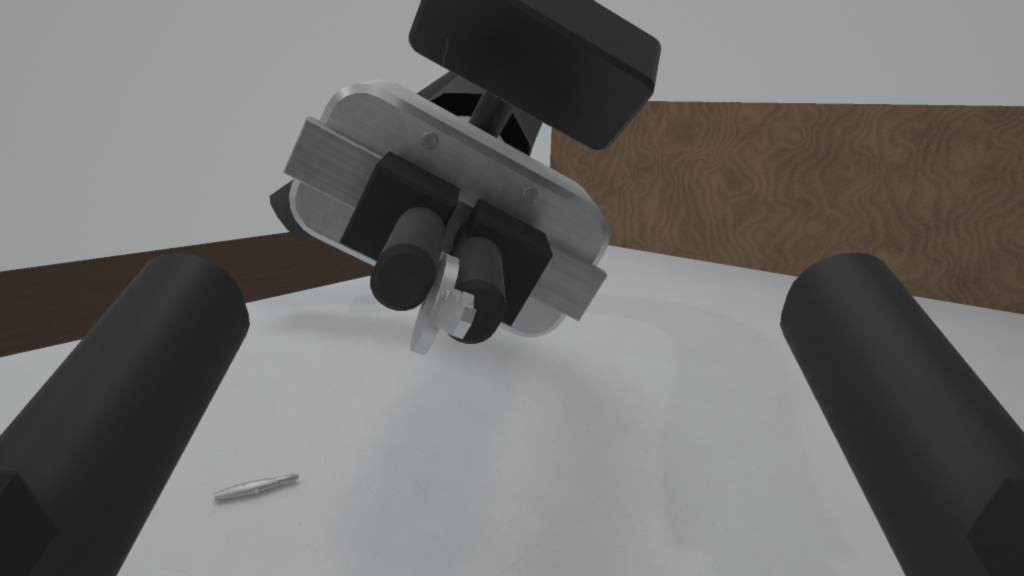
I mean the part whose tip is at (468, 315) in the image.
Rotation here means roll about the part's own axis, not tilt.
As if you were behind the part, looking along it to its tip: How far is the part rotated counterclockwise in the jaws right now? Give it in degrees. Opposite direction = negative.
-6
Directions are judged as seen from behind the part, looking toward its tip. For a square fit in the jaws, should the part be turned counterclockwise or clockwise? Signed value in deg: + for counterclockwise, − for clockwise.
6
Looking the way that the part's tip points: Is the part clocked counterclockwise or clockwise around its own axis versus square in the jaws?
Clockwise
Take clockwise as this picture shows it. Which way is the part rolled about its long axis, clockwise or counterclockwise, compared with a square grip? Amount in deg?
Counterclockwise, 6°
